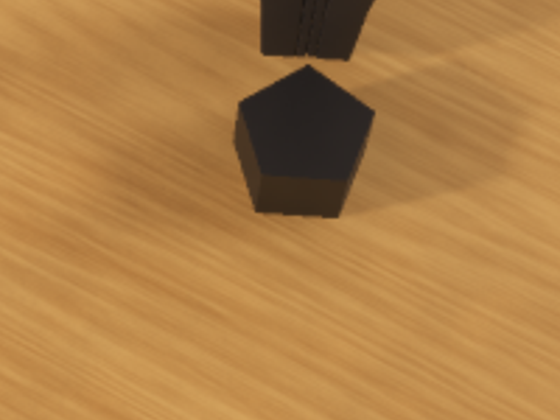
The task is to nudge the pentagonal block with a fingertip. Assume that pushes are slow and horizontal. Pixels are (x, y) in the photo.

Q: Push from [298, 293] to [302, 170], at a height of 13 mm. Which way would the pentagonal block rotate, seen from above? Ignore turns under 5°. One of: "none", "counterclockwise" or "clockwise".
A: none
